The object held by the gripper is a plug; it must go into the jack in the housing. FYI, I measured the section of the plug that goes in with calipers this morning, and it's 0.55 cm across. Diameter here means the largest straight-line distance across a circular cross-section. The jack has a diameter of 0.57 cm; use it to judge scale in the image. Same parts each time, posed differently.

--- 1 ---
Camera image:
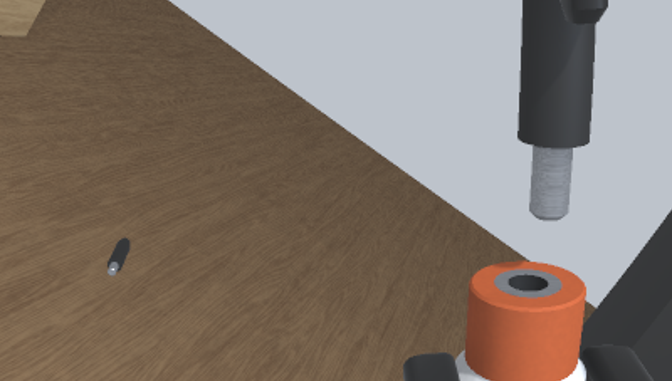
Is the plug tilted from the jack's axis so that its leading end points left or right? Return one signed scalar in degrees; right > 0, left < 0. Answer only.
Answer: 0
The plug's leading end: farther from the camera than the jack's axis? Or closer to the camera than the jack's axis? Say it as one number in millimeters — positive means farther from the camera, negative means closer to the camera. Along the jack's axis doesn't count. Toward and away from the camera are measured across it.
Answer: +2.5
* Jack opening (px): [528, 283]
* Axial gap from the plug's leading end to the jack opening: 9.2 mm

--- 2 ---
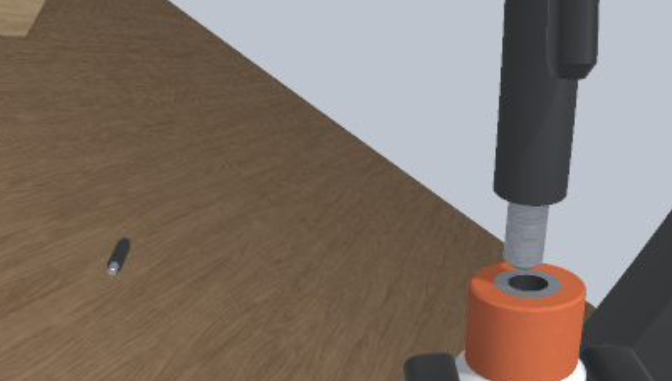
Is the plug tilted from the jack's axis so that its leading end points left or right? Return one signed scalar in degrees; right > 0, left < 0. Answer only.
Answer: -2
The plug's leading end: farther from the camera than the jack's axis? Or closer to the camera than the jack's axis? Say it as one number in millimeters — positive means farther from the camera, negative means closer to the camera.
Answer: -0.8
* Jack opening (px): [528, 283]
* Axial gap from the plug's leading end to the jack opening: 3.3 mm
